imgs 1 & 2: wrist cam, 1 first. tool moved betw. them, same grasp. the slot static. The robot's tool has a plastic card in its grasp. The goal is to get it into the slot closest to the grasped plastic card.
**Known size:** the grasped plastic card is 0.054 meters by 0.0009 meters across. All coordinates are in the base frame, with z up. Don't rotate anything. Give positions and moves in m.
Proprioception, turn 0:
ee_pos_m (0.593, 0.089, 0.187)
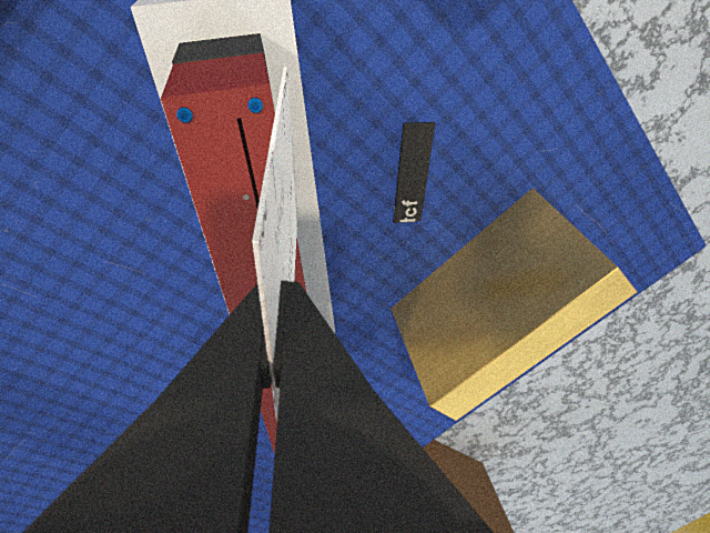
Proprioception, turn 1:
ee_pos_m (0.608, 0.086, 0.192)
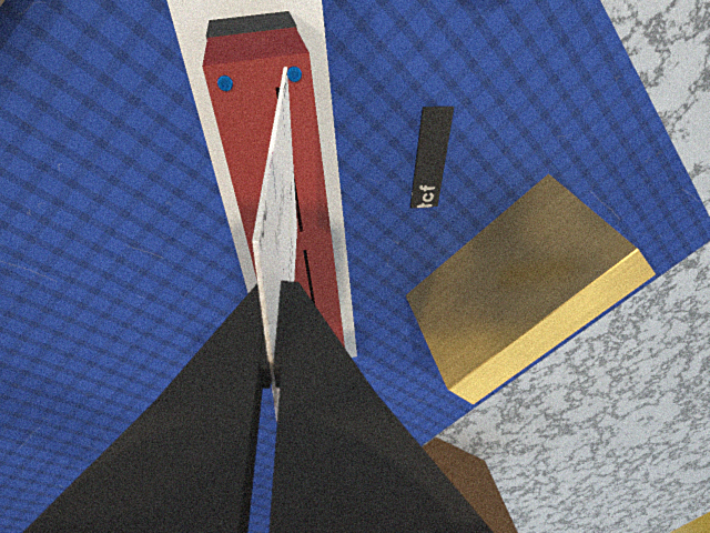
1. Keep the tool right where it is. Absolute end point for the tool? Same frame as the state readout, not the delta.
(0.608, 0.086, 0.192)

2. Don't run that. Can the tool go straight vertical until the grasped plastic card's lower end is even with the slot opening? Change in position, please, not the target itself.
(0.000, 0.000, -0.012)
